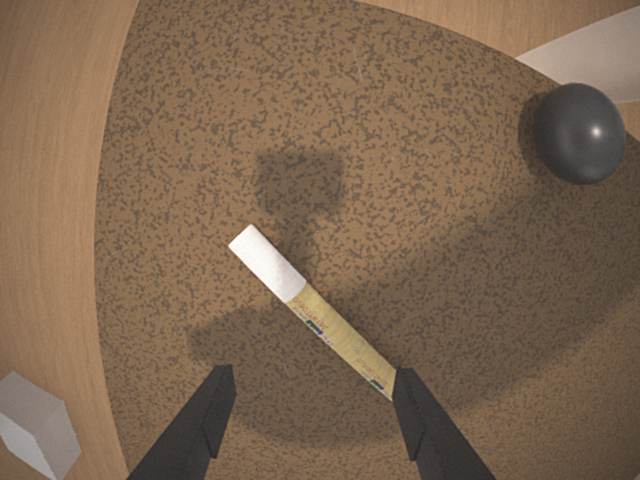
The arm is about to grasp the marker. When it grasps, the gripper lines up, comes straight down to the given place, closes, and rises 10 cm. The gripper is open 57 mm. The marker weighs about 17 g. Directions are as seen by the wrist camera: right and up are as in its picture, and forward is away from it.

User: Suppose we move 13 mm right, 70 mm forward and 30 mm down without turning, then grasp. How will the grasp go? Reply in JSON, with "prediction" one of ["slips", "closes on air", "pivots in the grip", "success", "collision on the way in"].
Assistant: {"prediction": "collision on the way in"}

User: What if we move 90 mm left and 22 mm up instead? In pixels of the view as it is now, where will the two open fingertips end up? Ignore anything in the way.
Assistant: (50, 303) and (150, 319)

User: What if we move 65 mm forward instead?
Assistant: (264, 330) and (367, 332)

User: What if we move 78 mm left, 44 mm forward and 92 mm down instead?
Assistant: (150, 461) and (233, 478)

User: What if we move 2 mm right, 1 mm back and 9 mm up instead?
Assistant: (236, 358) and (400, 360)

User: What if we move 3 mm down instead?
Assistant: (235, 387) and (393, 389)

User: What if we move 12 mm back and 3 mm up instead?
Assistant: (225, 387) and (401, 389)

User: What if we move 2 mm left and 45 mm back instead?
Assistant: (179, 452) and (423, 460)
